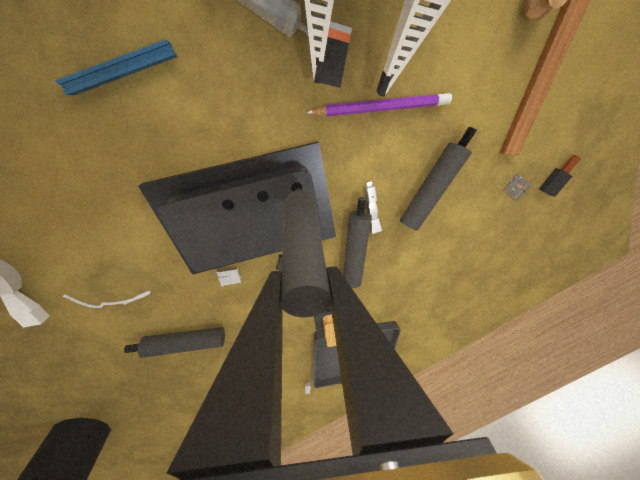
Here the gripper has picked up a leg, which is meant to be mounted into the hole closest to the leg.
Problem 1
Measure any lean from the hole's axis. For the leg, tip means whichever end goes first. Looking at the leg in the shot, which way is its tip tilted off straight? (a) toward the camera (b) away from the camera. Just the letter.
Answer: a
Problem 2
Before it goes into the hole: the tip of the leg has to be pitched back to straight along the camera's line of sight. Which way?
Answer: Away from the lens
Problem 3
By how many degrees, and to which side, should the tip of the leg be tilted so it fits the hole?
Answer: 6.6° to the left
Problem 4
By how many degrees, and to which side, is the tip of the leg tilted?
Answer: 6.6° to the right
